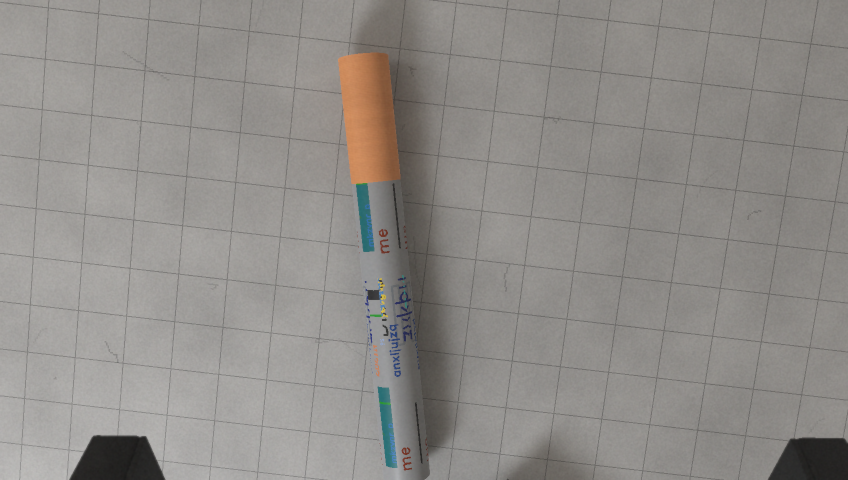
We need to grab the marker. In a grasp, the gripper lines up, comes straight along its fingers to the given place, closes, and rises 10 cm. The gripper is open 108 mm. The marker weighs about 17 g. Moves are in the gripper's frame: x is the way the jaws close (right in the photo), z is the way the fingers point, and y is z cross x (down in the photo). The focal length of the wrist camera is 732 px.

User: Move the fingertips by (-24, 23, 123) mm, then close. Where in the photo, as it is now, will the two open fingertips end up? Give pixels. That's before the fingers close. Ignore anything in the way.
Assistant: (208, 163) and (543, 163)

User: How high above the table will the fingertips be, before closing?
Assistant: 11 mm

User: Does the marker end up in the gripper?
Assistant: Yes.

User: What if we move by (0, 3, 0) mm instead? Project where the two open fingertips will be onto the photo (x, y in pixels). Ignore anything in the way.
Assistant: (160, 465) and (772, 468)
